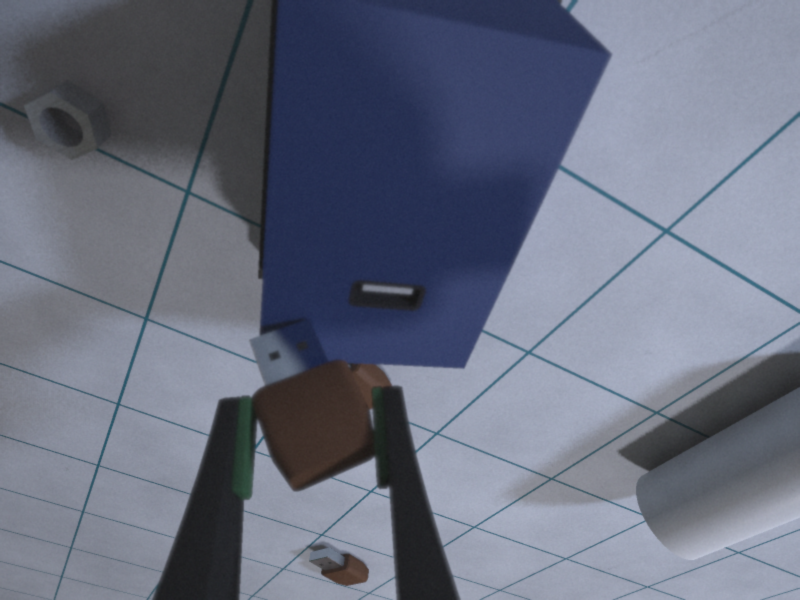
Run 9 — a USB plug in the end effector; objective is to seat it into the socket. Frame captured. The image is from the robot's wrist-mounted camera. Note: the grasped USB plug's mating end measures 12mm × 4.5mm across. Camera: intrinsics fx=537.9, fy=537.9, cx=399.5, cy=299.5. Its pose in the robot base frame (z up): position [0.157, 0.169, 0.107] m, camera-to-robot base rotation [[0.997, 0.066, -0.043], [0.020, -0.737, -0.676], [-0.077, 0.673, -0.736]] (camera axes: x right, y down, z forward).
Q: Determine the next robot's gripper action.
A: Tilt the USB plug's back end 19 deg left and 5 deg to the near side, pivoting on its tip. Twist it 13 deg clockwise, as seen from its back end. Shift the USB plug 20.5 mm right and 7.5 mm to the near side. Then slide it straight in.
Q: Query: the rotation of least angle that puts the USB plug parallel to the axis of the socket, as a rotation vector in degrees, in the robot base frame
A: [-6, -19, 0]
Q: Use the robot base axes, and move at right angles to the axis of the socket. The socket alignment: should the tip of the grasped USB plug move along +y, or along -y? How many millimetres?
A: 6.7 mm +y
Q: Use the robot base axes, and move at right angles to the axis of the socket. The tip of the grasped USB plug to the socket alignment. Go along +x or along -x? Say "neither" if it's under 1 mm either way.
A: +x
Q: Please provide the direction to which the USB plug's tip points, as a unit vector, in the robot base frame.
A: [-0.49, 0.13, -0.86]
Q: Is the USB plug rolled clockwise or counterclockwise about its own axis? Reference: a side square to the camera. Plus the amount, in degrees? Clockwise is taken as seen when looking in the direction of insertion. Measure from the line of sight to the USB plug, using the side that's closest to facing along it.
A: 4 deg clockwise
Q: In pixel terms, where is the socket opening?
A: [387, 295]
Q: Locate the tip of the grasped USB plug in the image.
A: [281, 335]
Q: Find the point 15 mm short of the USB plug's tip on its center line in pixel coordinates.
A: [306, 397]
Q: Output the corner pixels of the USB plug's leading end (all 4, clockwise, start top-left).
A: [248, 338], [309, 317], [311, 331], [253, 352]
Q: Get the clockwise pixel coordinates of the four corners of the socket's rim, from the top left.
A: [357, 284], [421, 289], [415, 307], [353, 302]
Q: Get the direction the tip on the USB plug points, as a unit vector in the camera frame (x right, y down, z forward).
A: [-0.42, -0.71, 0.57]
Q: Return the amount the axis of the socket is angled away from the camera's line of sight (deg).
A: 45
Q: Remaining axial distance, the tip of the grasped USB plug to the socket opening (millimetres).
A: 2.2 mm
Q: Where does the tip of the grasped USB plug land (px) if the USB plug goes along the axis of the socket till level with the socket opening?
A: [281, 326]
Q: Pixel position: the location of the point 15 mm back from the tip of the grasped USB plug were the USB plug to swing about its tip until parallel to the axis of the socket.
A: [277, 399]
